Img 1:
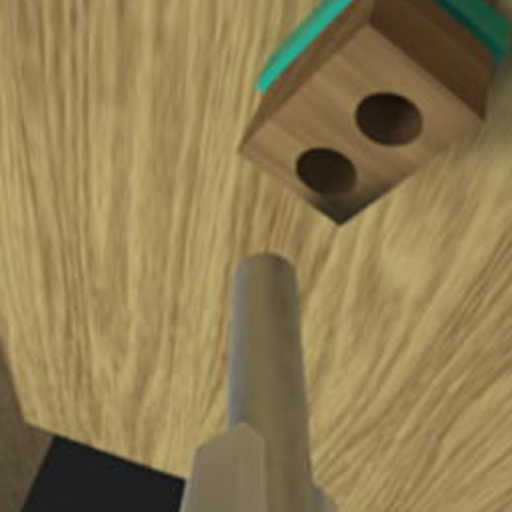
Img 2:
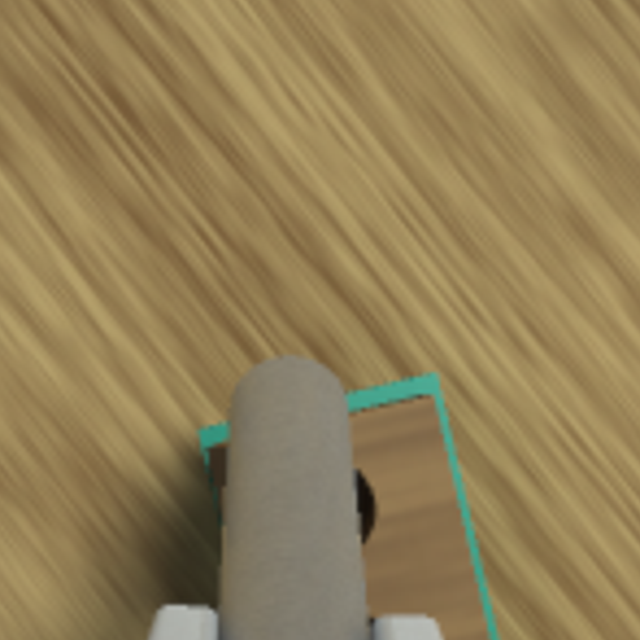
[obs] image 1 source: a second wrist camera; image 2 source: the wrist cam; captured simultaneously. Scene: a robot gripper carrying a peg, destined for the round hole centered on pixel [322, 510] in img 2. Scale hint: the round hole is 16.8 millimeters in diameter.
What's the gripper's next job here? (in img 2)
Tilt the peg's tail end 23° toward the top of the picture, pivoting on its tip. Shift the peg 4.6 mm to the right and 15.8 mm toward the bottom of the picture. Then guide it straight in.
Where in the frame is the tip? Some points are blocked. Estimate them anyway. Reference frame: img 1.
[265, 279]
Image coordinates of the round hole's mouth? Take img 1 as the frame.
[326, 171]
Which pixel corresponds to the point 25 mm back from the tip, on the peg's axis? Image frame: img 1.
[265, 342]
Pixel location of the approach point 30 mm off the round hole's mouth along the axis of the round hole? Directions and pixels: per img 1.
[298, 254]
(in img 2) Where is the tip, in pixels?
[288, 410]
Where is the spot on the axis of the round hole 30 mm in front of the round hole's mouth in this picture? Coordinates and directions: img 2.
[320, 525]
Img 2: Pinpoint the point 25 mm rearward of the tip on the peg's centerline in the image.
[290, 491]
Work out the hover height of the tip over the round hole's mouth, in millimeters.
28.5
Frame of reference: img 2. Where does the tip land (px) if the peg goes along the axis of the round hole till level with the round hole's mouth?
[293, 408]
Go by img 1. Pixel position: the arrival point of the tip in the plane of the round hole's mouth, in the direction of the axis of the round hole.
[292, 202]
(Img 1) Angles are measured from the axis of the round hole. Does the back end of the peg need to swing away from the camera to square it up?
Yes
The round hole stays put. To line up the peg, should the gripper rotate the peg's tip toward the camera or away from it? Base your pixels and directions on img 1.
Rotate the tip 20° toward the camera.
